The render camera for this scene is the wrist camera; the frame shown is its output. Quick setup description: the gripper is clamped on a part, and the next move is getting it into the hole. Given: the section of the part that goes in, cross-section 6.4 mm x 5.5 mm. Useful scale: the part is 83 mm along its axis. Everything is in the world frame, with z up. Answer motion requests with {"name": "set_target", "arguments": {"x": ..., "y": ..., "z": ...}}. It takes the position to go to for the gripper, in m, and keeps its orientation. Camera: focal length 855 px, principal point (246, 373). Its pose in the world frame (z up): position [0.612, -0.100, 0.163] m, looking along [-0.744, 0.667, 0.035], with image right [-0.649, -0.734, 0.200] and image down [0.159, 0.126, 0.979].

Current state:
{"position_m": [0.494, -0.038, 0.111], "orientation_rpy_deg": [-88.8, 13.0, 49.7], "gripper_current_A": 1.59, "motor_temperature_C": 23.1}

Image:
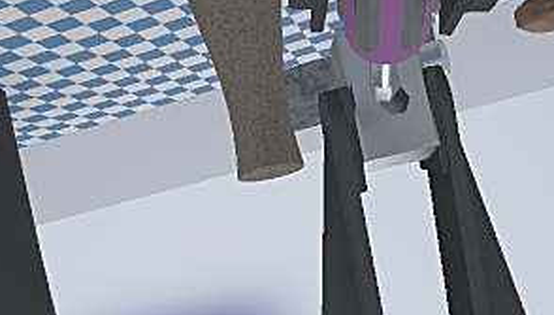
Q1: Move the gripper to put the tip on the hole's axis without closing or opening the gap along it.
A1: {"name": "set_target", "arguments": {"x": 0.491, "y": -0.041, "z": 0.111}}
